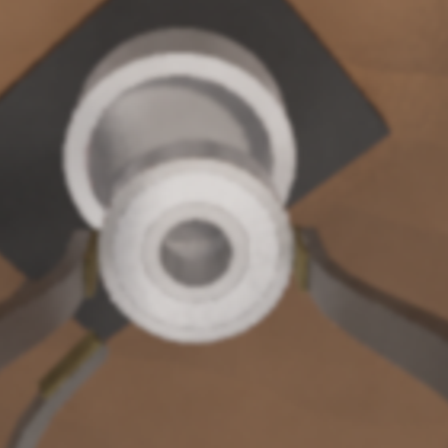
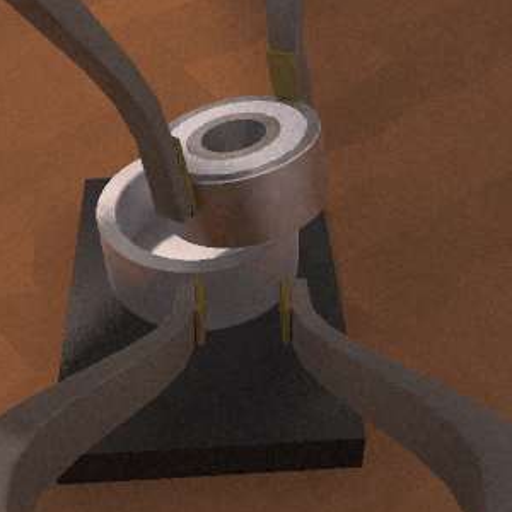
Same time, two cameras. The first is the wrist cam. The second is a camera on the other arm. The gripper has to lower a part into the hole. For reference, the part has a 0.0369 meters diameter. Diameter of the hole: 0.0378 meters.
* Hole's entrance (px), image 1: [179, 163]
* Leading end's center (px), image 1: [195, 226]
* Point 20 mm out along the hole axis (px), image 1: [178, 210]
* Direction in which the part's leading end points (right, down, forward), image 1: [0.00, -0.35, 0.94]
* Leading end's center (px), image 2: [247, 199]
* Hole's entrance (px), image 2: [197, 203]
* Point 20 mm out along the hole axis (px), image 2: [191, 129]
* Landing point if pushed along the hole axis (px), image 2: [247, 215]
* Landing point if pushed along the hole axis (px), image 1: [195, 215]
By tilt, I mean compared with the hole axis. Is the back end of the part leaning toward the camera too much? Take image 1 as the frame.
Yes
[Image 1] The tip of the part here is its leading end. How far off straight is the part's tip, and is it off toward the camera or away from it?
11.0°, away from the camera
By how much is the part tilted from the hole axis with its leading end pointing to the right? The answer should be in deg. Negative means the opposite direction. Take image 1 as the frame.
0.2
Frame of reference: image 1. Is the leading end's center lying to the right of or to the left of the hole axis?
Right
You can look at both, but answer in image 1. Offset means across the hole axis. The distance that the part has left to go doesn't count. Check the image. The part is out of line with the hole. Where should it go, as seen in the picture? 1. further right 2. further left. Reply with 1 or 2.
2
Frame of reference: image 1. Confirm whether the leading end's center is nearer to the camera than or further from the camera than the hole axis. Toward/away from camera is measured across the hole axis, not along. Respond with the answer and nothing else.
Further
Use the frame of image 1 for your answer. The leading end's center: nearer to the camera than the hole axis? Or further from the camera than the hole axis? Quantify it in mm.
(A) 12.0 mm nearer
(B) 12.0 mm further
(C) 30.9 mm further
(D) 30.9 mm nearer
B
